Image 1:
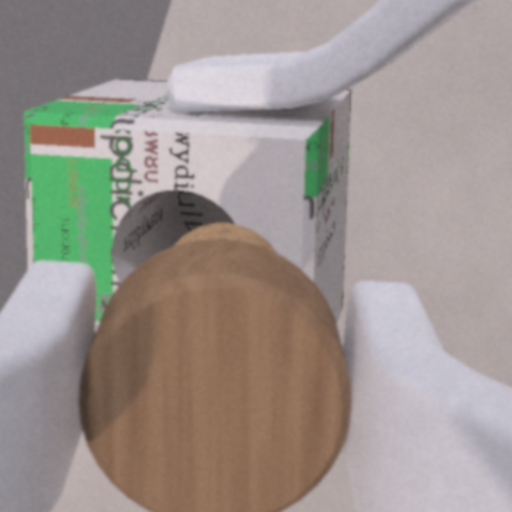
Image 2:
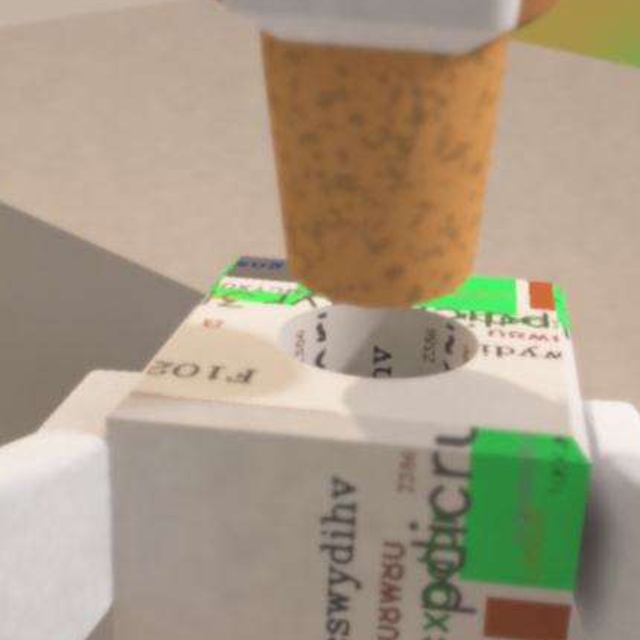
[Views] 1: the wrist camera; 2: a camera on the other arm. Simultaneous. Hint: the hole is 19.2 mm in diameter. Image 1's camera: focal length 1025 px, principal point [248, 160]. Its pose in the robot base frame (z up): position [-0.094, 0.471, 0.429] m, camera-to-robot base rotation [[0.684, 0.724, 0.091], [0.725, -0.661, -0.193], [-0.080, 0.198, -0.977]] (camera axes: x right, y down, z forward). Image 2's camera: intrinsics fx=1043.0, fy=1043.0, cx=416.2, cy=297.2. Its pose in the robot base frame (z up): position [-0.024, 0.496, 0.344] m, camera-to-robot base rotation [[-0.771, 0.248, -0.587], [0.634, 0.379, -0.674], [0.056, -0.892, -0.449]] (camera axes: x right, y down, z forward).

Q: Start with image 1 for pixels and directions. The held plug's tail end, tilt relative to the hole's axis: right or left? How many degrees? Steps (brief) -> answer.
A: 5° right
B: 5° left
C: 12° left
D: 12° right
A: Tip at [223, 282]
30 mm back along its center line: [216, 385]
If it were straight, that would be at [152, 377]
The difference has a component of 62.0 px right
At about 10.03 px/mm, that's 62.0 / 10.03 = 6.2 mm
Its tail end leans asin(6.2 / 30) = 12° that way, so its tip points left
So: D
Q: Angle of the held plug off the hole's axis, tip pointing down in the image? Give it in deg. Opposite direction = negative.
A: -1
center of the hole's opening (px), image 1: [178, 257]
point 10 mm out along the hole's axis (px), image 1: [157, 280]
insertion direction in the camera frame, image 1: [0.20, -0.19, 0.96]
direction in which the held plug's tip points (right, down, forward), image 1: [0.00, -0.21, 0.98]
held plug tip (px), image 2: [380, 258]
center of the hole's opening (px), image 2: [379, 337]
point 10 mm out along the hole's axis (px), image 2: [384, 236]
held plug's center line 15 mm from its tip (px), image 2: [383, 87]
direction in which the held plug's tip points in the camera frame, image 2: [-0.03, 0.85, 0.52]
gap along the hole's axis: 10.6 mm
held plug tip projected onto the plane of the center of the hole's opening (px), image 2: [374, 374]
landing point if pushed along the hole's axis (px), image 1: [240, 258]
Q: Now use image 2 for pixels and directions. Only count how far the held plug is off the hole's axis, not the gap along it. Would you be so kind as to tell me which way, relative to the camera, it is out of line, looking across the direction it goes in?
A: Toward the camera
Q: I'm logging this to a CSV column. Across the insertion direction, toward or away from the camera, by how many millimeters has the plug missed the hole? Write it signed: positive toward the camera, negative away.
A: 8.7
